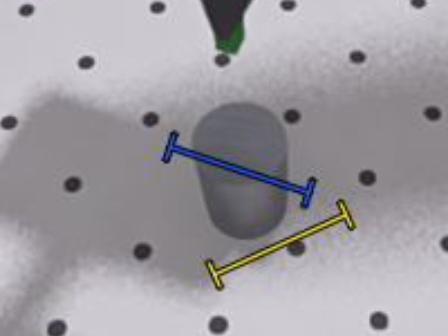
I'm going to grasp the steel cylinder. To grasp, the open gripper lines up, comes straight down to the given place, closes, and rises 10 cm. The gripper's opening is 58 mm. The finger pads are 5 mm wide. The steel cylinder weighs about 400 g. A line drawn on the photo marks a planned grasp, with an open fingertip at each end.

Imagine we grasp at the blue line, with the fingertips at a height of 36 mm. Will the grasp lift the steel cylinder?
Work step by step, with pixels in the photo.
Open fingertips: (170, 147) and (308, 192)
Way in: clear.
The fingers overlap it by 16 mm from their tips.
Width at the pads: 34 mm
Once gripped, the pads press on it head-on.
Weight: about 400 g
Center of mass: (243, 175), 3 mm horizontally from the middle of where it's gripped
The pads can hold that.
Answer: Yes
